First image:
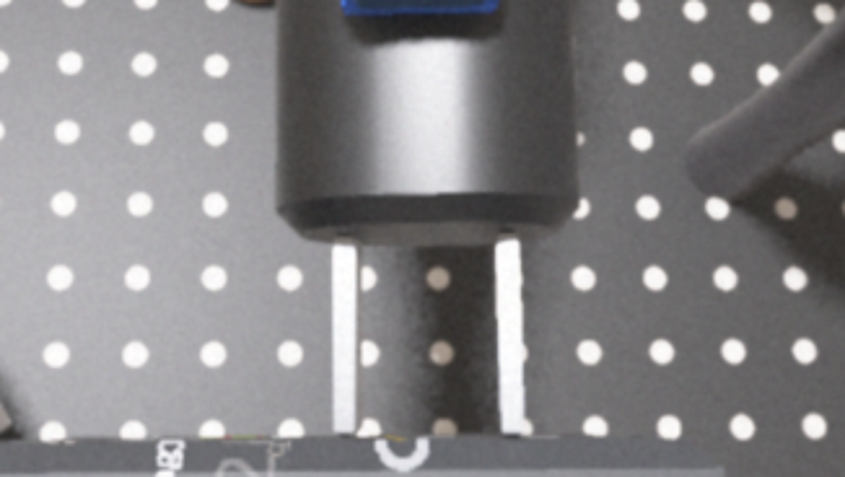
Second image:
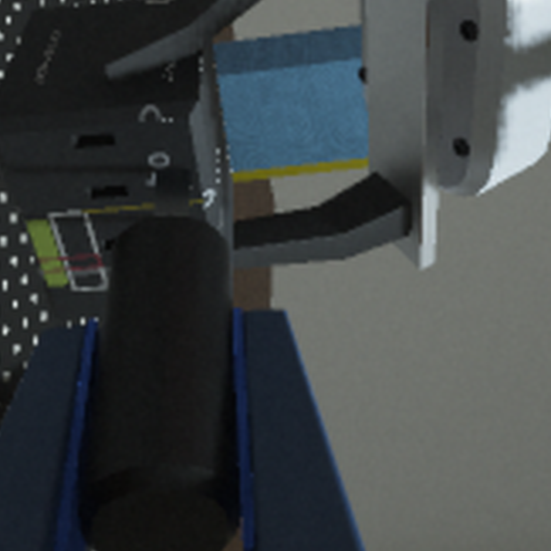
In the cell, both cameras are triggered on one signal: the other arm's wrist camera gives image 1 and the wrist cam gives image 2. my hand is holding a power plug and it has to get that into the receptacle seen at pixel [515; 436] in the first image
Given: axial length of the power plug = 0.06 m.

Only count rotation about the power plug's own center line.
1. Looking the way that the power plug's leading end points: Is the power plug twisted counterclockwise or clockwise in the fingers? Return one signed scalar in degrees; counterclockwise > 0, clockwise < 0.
-5.2

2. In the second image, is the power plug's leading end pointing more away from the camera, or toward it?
away

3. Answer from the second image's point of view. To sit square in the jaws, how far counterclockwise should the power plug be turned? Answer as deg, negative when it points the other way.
+5.2
